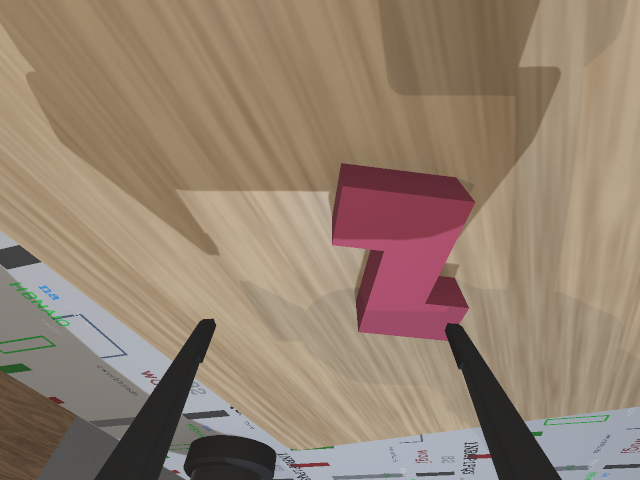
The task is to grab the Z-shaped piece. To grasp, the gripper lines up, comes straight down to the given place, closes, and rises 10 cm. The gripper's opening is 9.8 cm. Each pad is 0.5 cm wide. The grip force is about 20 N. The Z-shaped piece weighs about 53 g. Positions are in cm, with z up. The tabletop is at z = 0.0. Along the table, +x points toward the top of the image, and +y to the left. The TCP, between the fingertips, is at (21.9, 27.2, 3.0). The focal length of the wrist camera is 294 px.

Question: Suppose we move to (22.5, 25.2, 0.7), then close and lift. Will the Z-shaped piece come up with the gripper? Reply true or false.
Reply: true

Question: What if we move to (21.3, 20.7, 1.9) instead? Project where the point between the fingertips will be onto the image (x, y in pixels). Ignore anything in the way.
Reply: (468, 314)

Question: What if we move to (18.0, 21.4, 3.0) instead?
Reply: (442, 375)

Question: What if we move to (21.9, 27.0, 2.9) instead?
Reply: (333, 321)
